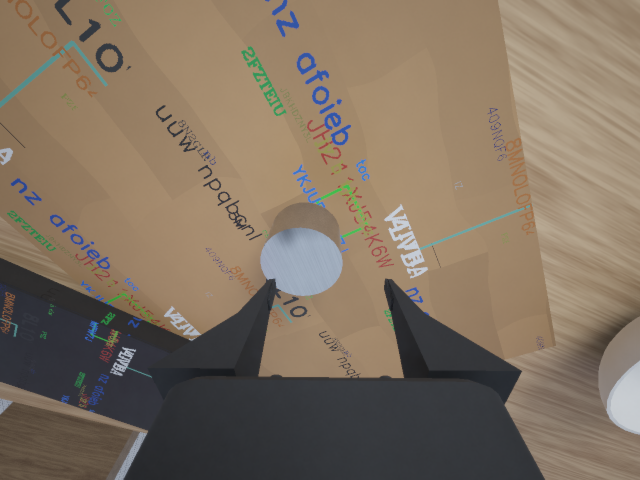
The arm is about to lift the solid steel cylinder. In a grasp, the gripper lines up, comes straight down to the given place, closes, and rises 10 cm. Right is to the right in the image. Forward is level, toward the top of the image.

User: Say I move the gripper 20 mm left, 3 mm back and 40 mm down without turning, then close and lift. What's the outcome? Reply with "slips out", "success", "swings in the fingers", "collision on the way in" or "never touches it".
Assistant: success

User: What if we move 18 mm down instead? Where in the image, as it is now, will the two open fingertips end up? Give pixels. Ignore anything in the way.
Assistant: (280, 265) and (379, 265)

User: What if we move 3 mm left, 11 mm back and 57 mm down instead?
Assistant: (285, 248) and (365, 248)
